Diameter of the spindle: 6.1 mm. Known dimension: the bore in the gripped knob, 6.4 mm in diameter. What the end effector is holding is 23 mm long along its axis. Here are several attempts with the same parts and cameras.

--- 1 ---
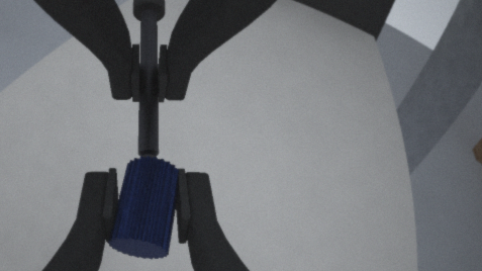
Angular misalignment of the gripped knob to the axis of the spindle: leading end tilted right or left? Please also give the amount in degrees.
10° right

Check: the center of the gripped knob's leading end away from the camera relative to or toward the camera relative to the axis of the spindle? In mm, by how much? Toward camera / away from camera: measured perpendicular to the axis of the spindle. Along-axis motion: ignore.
0.2 mm toward

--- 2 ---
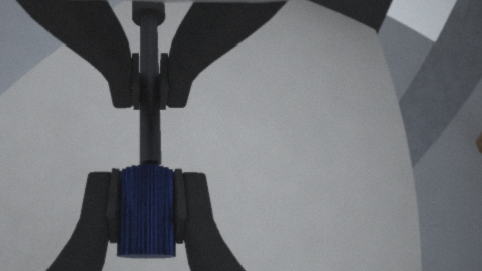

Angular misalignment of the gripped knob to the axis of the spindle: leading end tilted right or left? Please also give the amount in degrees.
1° right

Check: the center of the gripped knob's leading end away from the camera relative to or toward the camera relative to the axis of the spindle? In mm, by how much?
1.7 mm toward

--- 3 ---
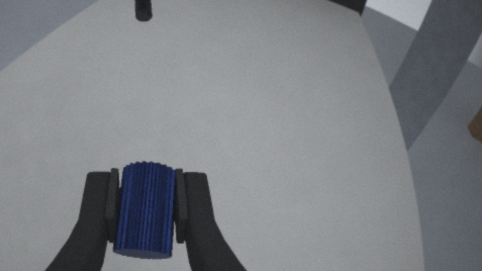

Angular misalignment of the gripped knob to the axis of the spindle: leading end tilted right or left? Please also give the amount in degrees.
8° right

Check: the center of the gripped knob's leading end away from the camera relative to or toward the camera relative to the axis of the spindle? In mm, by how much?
4.3 mm away

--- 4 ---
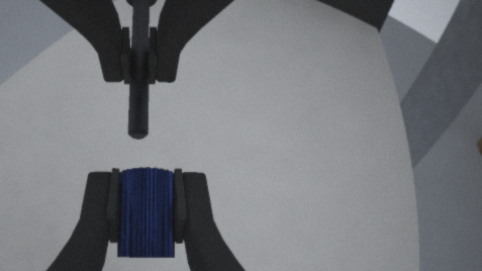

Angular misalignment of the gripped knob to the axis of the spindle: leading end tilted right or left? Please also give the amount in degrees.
0°

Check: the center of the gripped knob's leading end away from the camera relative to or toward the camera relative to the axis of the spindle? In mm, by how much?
0.3 mm away

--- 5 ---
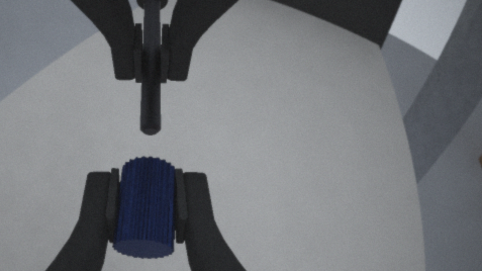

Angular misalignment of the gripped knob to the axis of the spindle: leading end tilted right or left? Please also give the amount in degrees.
3° right

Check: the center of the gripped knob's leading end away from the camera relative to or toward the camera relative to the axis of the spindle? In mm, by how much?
3.4 mm away

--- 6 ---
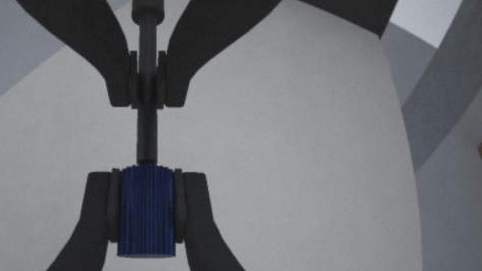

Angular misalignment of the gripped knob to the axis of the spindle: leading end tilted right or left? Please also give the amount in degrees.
0°

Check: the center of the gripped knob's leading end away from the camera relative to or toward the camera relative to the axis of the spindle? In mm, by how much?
0.0 mm

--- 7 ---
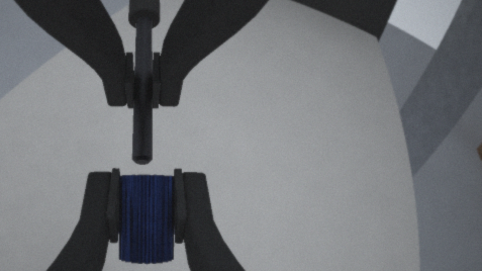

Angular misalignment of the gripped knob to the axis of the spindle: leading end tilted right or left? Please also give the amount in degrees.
0°

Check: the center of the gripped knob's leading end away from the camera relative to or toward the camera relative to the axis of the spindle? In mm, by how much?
3.7 mm toward

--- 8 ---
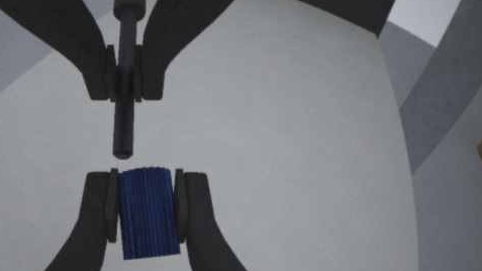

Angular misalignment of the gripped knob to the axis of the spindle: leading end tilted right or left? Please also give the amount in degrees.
7° left

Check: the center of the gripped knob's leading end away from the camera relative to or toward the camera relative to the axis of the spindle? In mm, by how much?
0.9 mm toward
